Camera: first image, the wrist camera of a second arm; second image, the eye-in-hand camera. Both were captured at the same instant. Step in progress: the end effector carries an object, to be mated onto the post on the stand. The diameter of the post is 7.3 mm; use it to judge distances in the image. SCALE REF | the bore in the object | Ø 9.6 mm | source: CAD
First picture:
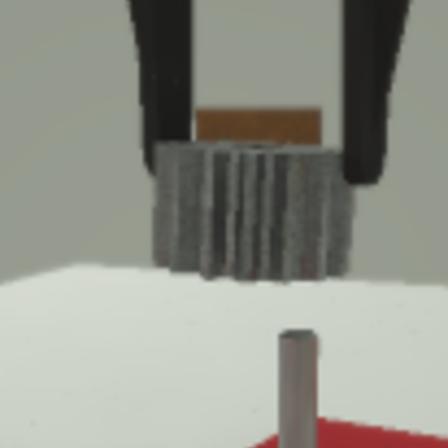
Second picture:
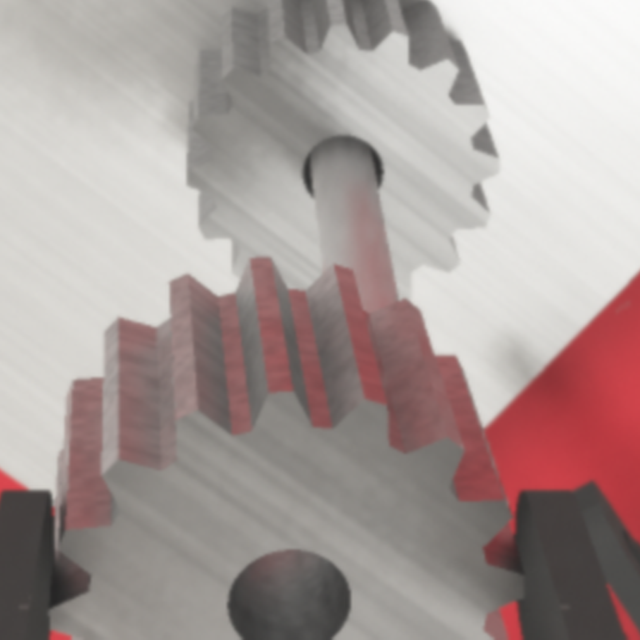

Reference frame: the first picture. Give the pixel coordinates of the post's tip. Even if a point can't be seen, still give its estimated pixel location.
(298, 332)
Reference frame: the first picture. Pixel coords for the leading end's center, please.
(250, 265)
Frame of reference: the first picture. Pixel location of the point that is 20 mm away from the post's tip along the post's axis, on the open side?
(300, 221)
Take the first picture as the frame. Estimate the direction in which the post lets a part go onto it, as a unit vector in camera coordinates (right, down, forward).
[0.01, 0.98, 0.20]
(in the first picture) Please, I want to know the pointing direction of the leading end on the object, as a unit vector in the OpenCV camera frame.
[-0.03, 0.97, 0.23]
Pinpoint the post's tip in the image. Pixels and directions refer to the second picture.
(374, 377)
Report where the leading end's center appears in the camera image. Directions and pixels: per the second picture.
(268, 446)
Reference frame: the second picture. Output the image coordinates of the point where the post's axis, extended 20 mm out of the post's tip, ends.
(393, 503)
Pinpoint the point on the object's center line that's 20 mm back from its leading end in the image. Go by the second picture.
(287, 590)
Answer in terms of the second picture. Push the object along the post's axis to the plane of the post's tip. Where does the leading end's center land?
(265, 377)
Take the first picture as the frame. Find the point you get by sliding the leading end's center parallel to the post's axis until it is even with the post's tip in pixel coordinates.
(249, 326)
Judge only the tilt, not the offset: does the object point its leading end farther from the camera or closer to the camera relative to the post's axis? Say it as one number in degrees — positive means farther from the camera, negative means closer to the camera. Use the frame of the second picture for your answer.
0
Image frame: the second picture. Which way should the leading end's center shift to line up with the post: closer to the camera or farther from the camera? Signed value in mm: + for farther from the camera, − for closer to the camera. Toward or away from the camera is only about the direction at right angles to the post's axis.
1.0
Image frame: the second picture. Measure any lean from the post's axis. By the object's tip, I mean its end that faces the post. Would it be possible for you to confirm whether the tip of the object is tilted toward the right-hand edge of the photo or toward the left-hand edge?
It is tilted toward the left-hand edge.
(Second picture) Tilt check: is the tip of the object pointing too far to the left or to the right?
left
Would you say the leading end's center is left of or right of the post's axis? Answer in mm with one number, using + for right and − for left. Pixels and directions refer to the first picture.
-9.1
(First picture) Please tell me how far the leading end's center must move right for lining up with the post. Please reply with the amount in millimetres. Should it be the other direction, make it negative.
9.1
